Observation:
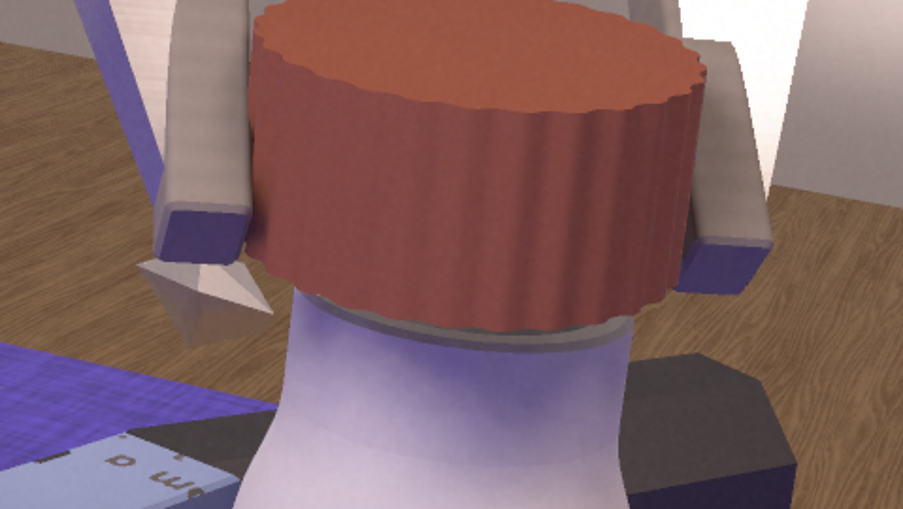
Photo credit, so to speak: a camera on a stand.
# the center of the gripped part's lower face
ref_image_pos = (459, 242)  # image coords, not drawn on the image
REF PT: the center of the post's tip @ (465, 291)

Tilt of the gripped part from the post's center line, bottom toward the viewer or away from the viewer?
Away

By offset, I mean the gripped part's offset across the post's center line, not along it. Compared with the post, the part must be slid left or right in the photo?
Right

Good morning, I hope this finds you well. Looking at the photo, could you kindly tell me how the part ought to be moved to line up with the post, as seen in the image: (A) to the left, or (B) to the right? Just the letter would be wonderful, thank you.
B

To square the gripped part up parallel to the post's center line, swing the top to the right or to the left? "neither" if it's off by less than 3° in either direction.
neither

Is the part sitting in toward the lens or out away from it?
in

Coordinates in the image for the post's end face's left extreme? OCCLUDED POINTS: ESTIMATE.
(304, 270)

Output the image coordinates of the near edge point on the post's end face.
(460, 339)

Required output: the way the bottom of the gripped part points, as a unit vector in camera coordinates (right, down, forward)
[-0.10, 0.96, 0.25]

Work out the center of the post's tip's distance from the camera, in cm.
20.5 cm

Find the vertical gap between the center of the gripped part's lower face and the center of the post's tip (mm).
8.4 mm

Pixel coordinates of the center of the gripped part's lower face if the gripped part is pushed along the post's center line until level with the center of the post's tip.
(447, 338)
